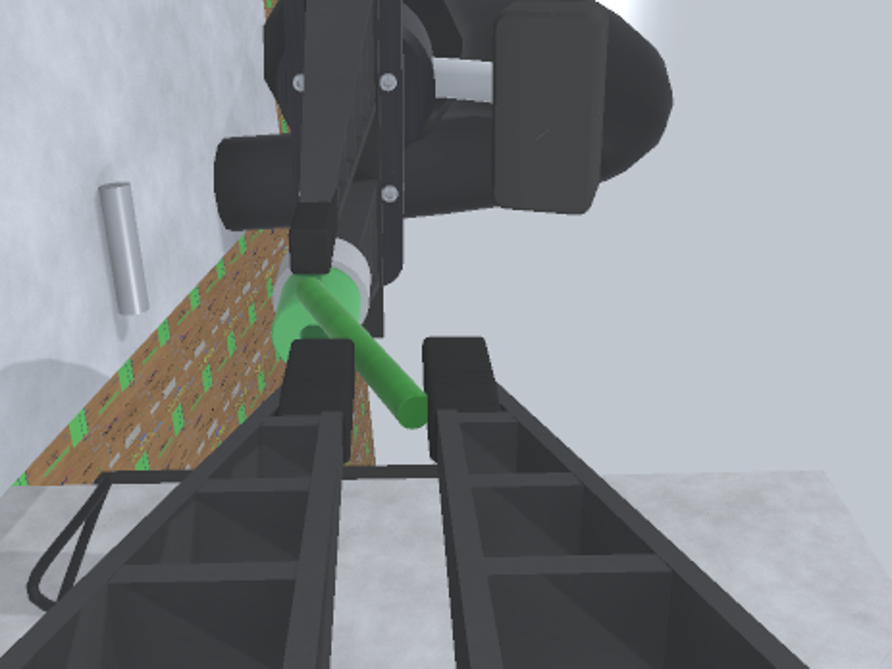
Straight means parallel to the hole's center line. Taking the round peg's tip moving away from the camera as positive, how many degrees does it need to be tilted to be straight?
-13°

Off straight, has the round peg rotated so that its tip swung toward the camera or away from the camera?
Away from the camera

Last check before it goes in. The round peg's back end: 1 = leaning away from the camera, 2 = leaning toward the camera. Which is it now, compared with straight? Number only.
2

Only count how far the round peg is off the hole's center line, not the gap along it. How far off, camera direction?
10.1 mm too close to the camera.

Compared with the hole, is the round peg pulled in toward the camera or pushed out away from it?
Pulled in

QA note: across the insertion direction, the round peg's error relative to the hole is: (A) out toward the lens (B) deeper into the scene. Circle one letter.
A

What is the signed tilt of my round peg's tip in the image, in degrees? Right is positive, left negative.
-19°

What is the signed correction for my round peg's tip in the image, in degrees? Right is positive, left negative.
19°

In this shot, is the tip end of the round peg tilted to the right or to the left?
It's tilted to the left.

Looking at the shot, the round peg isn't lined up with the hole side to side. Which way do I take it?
Right
